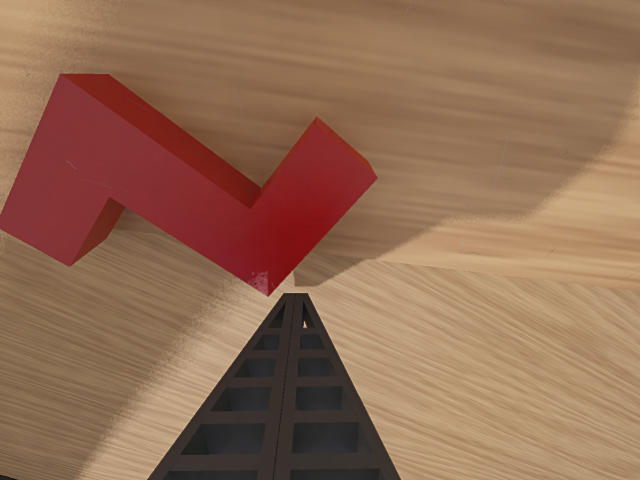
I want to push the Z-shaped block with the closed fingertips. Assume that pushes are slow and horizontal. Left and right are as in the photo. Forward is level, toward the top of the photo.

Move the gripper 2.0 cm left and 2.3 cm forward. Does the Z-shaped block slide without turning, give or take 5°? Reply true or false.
true

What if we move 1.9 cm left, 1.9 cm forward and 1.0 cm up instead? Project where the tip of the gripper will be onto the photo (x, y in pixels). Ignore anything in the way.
(239, 276)

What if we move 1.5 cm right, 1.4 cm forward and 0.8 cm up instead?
(332, 284)

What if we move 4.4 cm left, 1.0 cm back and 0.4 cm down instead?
(199, 315)

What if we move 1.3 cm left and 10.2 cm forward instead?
(236, 7)

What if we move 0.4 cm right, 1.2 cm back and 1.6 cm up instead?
(305, 350)
